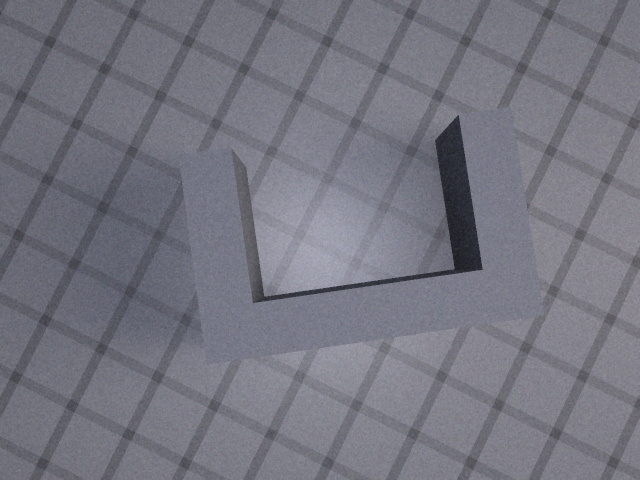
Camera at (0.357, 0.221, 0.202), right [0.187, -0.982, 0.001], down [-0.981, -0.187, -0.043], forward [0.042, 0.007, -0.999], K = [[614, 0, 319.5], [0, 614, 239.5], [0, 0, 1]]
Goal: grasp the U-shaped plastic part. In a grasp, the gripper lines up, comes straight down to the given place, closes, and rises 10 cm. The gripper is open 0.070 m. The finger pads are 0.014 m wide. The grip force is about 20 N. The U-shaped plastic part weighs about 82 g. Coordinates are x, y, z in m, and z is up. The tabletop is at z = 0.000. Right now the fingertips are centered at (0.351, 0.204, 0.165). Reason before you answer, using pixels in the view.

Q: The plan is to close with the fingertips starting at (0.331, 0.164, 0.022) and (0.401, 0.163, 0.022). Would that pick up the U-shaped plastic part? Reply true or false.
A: Open fingertips: (496, 390) and (541, 156)
Their height above the table: 0.022 m
Way in: clear.
The fingers overlap it by 0.013 m from their tips.
They meet a corner or a slope.
That's too steep for friction to hold.
Answer: false
